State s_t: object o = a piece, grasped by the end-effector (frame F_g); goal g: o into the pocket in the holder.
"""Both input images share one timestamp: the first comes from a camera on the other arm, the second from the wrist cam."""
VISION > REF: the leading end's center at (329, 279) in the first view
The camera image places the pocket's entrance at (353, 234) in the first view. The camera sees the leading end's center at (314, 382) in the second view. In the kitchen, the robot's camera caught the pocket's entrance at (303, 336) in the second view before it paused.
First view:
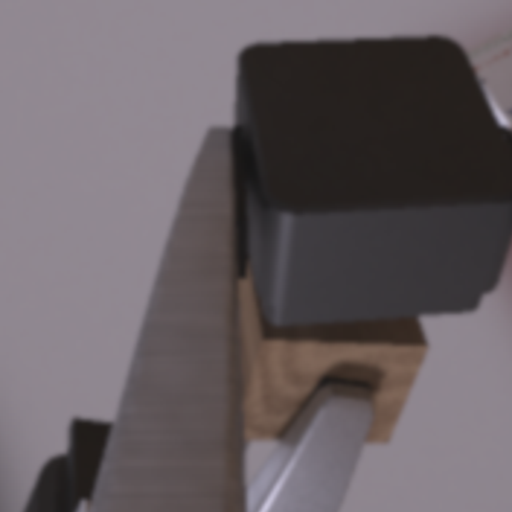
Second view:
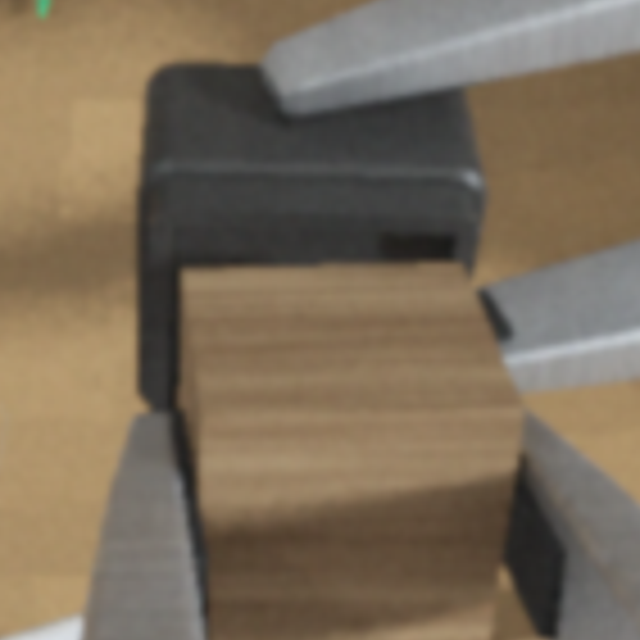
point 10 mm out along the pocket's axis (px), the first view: (345, 278)
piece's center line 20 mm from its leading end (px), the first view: (300, 366)
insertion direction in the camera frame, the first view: [0.03, -0.79, -0.61]
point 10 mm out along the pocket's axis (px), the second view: (307, 407)
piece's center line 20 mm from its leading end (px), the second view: (347, 520)
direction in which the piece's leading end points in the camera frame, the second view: [-0.01, -0.52, 0.85]
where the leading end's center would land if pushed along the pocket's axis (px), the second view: (310, 316)
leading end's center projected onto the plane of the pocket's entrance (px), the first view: (336, 237)
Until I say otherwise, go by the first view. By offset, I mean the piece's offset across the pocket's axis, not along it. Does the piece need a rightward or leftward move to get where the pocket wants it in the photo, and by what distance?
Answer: Rightward, 2.3 mm
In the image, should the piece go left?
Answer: No
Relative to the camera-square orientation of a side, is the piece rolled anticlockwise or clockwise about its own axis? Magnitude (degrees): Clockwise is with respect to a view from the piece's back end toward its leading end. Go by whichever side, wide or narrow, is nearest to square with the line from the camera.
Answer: clockwise, 24°
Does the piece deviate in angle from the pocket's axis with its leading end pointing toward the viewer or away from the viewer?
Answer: away
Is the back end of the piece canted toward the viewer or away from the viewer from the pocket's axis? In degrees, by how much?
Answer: toward, 7°
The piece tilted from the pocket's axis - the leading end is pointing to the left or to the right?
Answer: right
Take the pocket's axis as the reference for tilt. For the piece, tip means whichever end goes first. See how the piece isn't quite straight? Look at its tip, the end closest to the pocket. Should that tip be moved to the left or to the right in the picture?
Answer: Left
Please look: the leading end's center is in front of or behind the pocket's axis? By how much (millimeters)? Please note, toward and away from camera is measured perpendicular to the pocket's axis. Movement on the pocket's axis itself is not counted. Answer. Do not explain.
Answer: in front, 1.3 mm
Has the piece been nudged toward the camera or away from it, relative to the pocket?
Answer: Toward it
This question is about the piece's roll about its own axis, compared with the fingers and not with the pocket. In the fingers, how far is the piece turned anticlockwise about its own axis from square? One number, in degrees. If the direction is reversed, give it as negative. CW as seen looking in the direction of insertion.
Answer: 0
